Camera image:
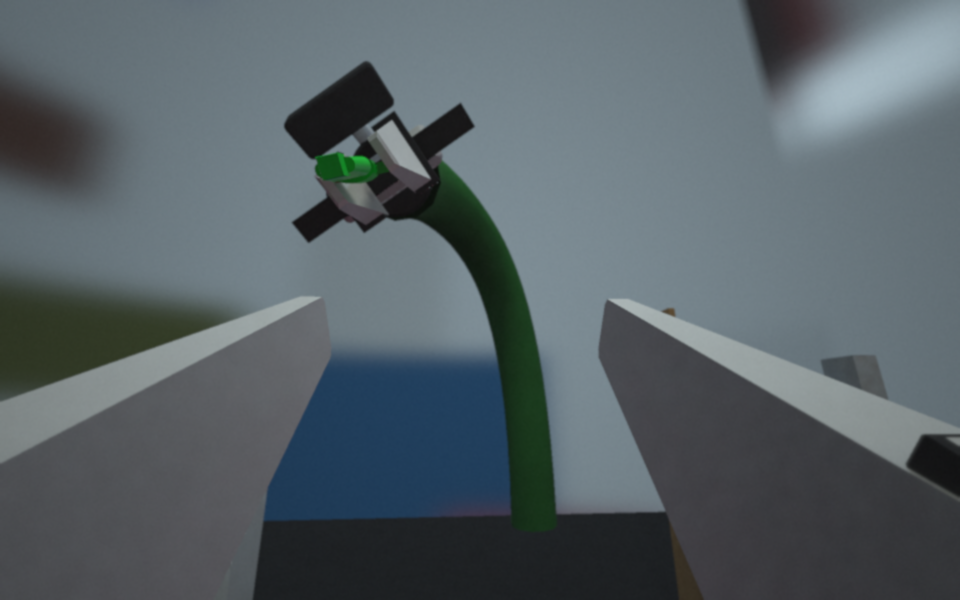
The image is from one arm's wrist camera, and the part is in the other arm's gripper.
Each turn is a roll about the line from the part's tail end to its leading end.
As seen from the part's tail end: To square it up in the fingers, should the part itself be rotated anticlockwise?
no
